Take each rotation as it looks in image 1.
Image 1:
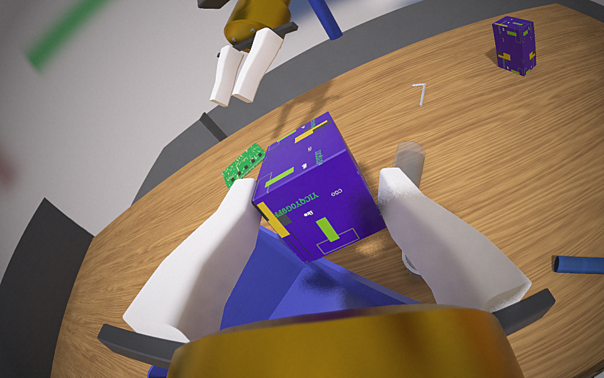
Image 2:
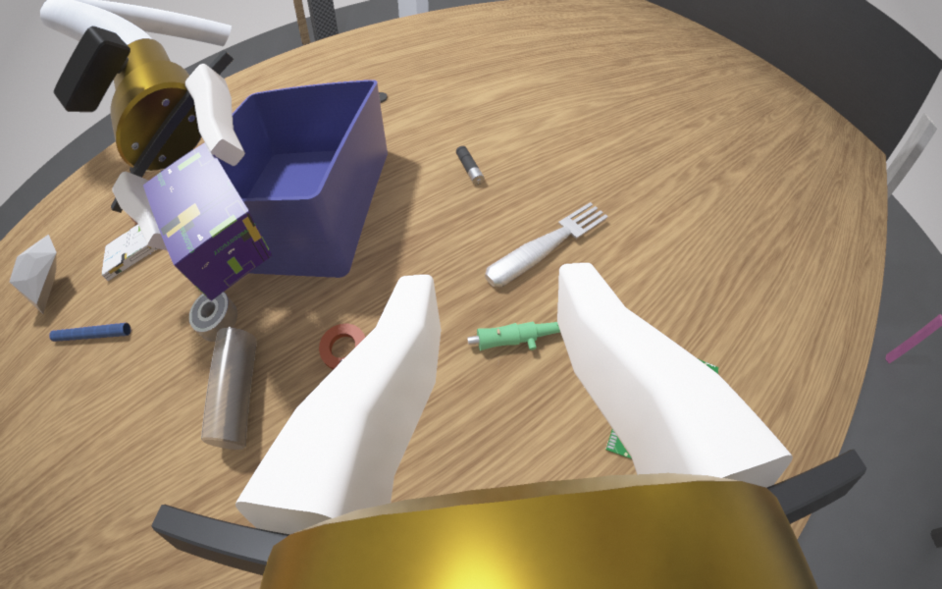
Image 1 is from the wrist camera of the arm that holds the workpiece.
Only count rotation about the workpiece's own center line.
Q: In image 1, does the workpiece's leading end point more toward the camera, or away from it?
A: Away
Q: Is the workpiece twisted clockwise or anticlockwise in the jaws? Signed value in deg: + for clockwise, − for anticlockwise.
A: -27
